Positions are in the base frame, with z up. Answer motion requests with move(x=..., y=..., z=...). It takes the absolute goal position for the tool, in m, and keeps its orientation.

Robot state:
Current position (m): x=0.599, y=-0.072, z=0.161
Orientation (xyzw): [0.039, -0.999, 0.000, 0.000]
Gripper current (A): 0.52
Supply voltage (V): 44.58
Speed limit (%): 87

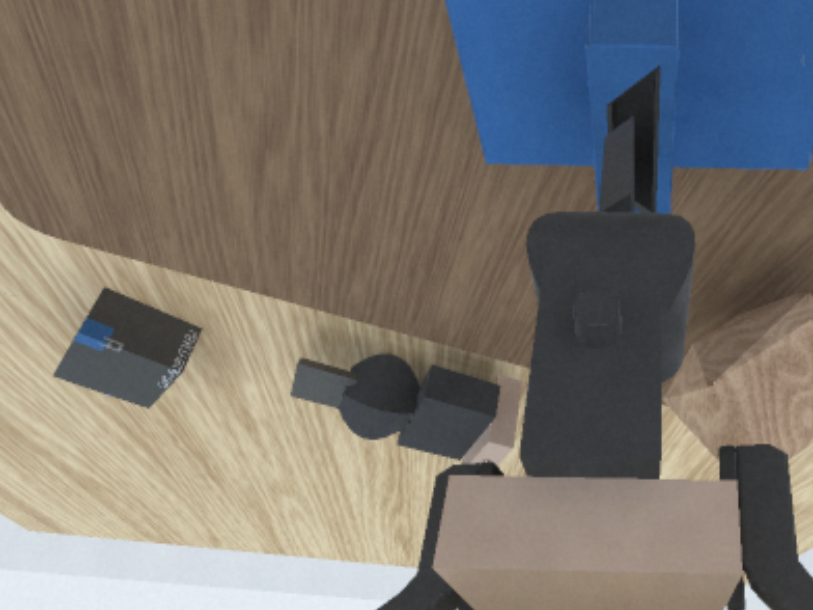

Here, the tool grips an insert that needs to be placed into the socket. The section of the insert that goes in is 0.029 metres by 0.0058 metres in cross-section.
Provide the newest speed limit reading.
87%
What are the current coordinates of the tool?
x=0.599, y=-0.072, z=0.161
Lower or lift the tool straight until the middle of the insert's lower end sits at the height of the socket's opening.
move(x=0.599, y=-0.072, z=0.149)
